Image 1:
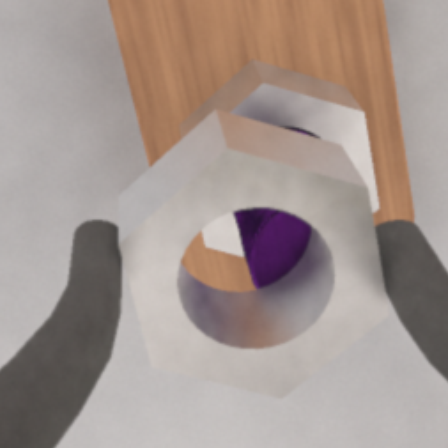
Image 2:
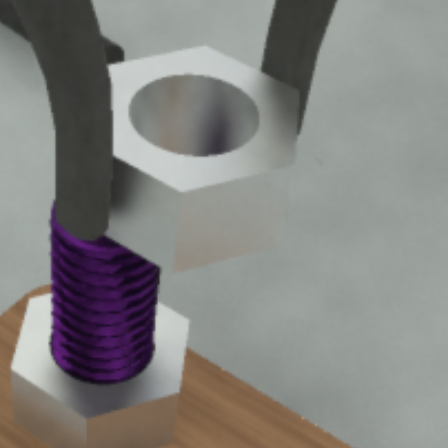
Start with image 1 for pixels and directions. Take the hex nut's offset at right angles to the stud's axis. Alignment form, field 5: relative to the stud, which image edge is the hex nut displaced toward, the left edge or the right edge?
Left edge

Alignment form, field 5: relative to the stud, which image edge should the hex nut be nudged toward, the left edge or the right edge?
Right edge

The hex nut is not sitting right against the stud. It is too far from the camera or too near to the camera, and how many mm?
Too near to the camera, by 9.6 mm.

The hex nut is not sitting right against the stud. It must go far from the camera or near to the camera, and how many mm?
Far from the camera, by 9.6 mm.

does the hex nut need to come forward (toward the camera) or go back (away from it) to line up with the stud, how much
back, 9.6 mm
